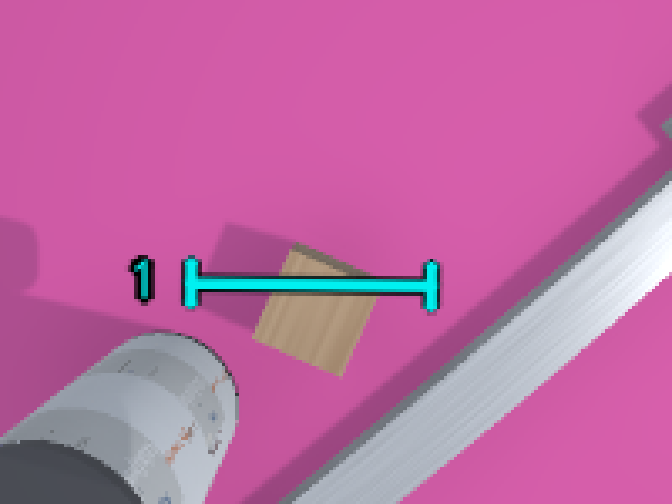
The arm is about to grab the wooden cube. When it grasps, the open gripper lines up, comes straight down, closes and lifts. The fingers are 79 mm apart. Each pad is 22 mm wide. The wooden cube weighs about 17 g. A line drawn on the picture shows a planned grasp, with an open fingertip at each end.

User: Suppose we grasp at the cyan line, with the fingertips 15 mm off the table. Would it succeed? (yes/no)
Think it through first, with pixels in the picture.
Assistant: Open fingertips: [191, 282] and [431, 286]
Way in: clear.
The fingers overlap it by 15 mm from their tips.
Width at the pads: 34 mm
Once gripped, the pads press on it about 10° from head-on.
Weight: about 17 g
Center of mass: [318, 306], 8 mm horizontally from the middle of where it's gripped
The pads can hold that.
Answer: yes
